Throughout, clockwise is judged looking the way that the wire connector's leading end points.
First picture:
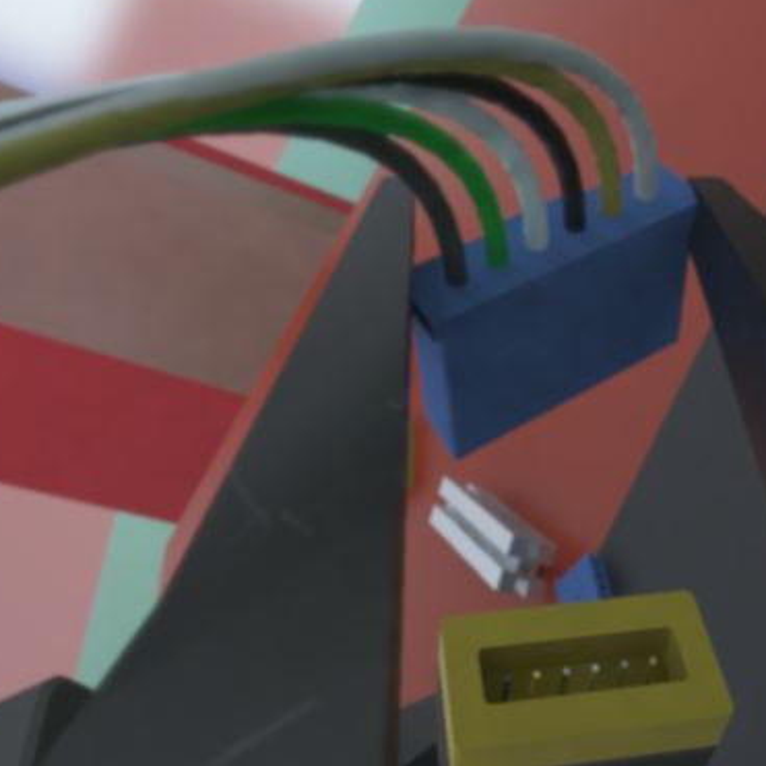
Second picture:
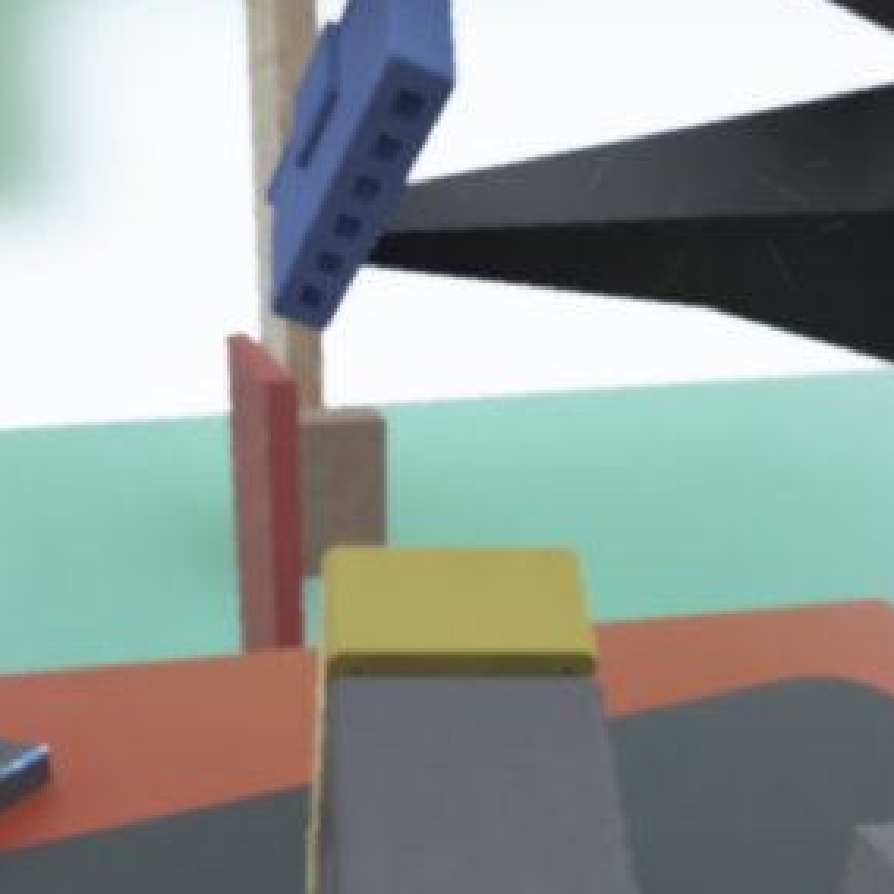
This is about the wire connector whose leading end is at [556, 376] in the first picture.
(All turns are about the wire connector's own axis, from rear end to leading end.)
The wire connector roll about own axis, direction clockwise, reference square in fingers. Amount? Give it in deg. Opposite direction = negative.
-28
